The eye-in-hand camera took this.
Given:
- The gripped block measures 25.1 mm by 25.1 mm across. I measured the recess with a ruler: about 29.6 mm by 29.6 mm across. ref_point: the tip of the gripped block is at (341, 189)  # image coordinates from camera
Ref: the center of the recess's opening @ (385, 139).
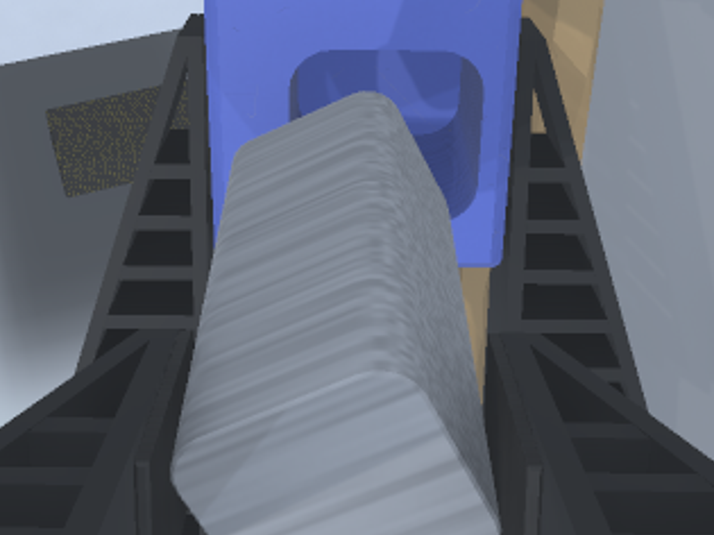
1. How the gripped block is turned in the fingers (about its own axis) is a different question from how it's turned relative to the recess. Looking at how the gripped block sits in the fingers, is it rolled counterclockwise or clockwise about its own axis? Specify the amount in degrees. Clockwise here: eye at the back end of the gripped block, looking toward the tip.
27° counterclockwise
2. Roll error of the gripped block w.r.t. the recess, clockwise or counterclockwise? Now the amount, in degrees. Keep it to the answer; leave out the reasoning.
27° counterclockwise
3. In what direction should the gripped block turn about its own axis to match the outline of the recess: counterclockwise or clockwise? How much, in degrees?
27° clockwise
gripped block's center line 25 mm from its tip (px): (340, 287)
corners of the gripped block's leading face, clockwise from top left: (220, 152), (383, 79), (458, 224), (302, 289)
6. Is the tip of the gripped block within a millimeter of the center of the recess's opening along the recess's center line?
no
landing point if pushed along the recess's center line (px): (341, 138)
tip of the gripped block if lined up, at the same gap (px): (388, 190)
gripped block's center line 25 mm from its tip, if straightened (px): (340, 287)
